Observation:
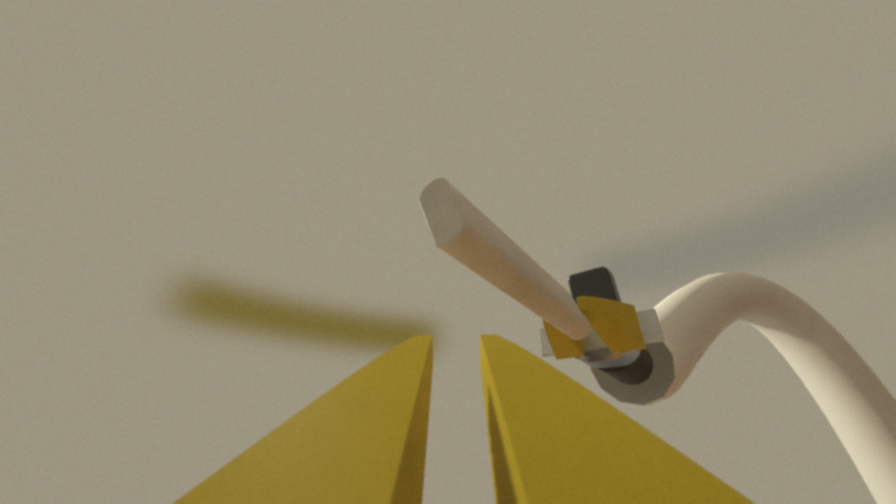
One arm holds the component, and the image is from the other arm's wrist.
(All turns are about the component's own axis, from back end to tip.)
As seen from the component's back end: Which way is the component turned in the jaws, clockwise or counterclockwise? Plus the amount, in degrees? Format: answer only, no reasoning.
Clockwise, 22.5°
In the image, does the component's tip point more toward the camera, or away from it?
Toward
